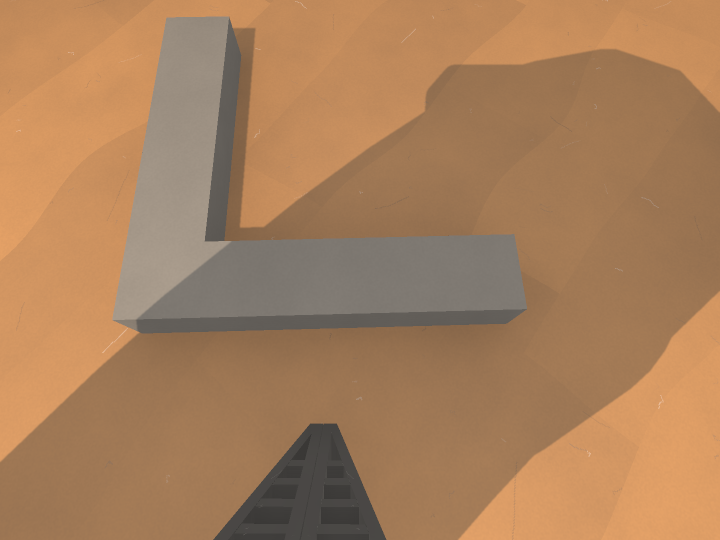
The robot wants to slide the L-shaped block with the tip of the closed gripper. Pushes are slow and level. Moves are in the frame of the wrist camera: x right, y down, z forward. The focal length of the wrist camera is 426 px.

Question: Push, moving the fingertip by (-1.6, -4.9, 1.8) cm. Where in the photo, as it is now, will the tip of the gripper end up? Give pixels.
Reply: (279, 276)

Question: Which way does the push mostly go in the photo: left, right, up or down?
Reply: up

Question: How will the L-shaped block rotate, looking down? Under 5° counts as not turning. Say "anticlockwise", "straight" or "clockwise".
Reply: straight
